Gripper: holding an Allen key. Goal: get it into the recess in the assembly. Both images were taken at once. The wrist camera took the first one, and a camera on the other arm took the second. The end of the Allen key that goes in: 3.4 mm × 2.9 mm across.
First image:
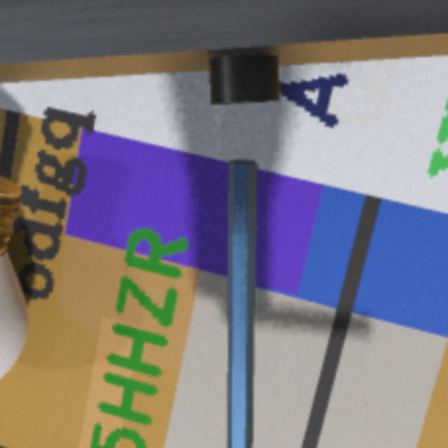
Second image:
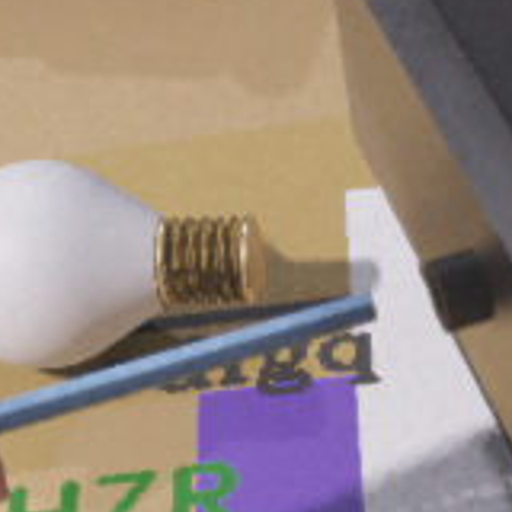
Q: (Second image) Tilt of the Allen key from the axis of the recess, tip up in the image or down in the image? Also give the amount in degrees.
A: 0°
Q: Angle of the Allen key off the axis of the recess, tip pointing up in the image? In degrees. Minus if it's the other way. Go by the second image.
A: 0
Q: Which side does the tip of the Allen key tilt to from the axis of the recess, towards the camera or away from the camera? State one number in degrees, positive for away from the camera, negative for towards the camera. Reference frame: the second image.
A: -5
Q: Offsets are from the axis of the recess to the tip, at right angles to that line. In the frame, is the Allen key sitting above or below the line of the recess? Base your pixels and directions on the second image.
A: Above
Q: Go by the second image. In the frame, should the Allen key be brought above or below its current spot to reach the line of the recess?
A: Below
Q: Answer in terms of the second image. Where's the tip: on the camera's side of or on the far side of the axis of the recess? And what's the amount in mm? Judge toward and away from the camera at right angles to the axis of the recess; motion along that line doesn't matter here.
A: 0.5 mm to the camera's side
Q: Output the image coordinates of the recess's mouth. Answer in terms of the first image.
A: x=245, y=102
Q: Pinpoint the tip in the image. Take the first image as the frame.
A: x=242, y=160
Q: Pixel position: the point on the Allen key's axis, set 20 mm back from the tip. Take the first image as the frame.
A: x=241, y=323
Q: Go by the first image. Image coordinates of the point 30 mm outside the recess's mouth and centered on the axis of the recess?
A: x=255, y=351
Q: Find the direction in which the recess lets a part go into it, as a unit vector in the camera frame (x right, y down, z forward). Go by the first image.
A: [-0.05, -0.98, -0.18]
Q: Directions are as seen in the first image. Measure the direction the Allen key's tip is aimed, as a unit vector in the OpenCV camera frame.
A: [0.00, -0.97, -0.25]
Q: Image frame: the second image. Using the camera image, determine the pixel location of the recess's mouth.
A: x=436, y=297
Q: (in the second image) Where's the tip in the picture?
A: x=374, y=305
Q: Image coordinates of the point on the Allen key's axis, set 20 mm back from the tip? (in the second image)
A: x=184, y=363
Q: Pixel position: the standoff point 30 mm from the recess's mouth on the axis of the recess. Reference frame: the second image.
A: x=153, y=383
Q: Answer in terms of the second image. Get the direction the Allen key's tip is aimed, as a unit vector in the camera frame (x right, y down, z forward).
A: [0.93, -0.28, 0.23]
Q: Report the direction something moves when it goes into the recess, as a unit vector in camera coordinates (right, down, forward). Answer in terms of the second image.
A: [0.91, -0.28, 0.31]
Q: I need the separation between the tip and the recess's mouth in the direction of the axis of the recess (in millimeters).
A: 6.6
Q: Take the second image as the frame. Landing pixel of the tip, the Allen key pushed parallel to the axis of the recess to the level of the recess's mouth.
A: x=434, y=287
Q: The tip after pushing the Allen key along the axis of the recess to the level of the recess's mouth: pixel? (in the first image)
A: x=240, y=102
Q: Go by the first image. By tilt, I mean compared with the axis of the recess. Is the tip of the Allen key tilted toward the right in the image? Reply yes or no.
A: yes
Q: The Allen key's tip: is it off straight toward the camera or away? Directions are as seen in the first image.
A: Toward, by 4°.
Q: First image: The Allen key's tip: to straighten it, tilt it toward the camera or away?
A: Away, by 4°.
